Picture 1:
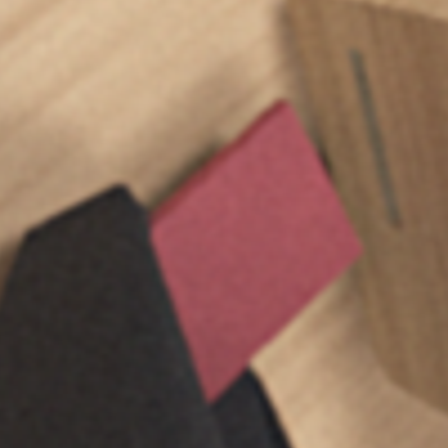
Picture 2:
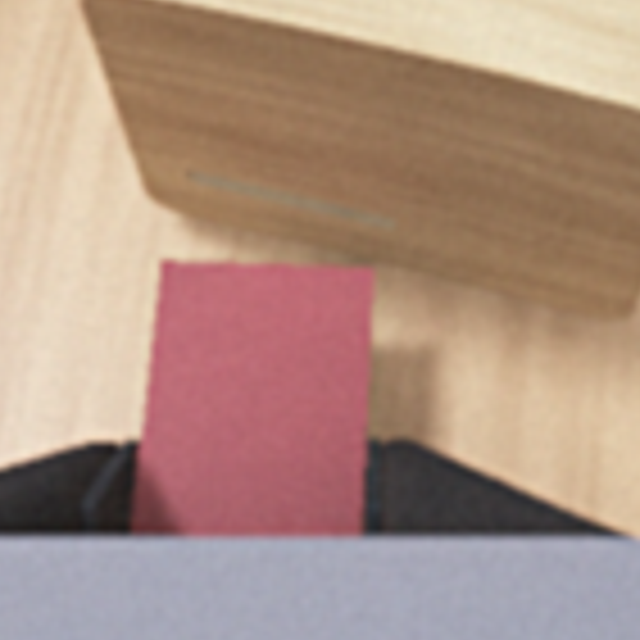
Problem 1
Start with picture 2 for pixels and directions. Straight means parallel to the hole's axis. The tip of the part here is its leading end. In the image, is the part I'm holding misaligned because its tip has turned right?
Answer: No
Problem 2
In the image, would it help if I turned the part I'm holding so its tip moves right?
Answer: Yes
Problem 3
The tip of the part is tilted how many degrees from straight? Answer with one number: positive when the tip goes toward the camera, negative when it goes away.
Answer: -3.3°
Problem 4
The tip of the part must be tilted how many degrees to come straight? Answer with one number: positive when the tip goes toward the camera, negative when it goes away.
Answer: +3.3°
